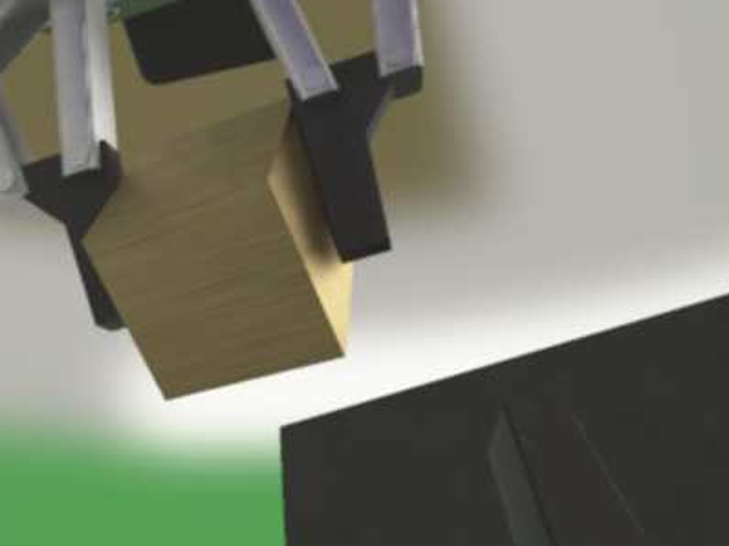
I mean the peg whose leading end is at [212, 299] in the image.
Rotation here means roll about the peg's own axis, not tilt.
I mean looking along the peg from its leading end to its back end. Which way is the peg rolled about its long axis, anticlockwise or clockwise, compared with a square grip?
Anticlockwise

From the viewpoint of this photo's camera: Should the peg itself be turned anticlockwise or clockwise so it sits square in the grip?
Clockwise

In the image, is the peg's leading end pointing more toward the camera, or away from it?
Toward

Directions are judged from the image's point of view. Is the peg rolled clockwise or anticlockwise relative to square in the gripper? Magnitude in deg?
Anticlockwise, 5 degrees
